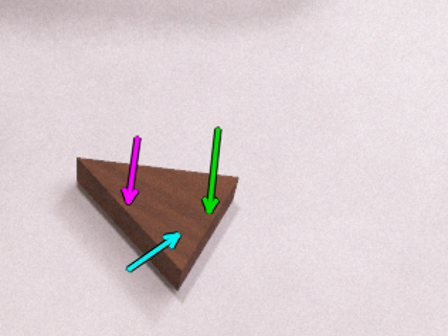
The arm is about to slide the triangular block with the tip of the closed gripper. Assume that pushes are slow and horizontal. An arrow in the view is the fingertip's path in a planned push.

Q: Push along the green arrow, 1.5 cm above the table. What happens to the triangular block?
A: It slides, and turns clockwise by about 30° (seen from above).

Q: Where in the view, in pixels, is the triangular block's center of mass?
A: [163, 211]

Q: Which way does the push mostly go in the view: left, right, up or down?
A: down

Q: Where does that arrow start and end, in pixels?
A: From [218, 129] to [209, 211]
